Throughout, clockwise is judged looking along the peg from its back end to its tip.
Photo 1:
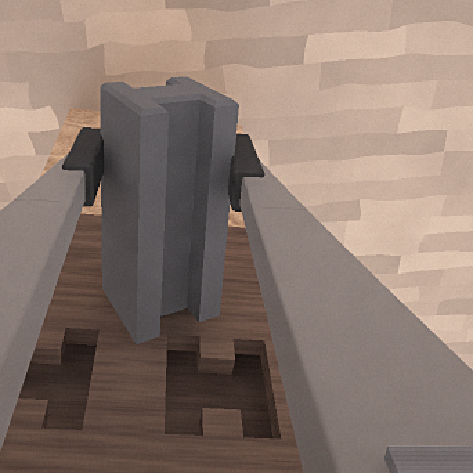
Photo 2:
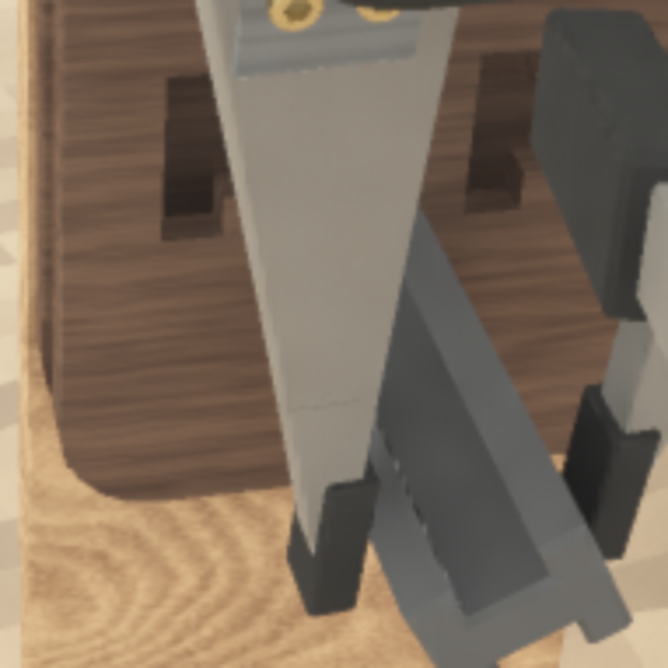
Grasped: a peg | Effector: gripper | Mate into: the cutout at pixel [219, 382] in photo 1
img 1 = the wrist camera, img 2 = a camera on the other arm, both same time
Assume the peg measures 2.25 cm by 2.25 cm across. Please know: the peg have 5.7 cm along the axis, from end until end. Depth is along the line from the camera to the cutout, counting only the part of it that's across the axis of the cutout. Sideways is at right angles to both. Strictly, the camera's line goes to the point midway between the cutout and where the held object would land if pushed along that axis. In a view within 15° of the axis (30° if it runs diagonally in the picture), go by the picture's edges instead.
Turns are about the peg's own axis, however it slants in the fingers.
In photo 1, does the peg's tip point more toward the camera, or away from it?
Away

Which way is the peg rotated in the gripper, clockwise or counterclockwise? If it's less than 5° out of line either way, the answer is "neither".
Counterclockwise

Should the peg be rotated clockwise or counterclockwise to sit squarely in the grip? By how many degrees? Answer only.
Clockwise, 27°
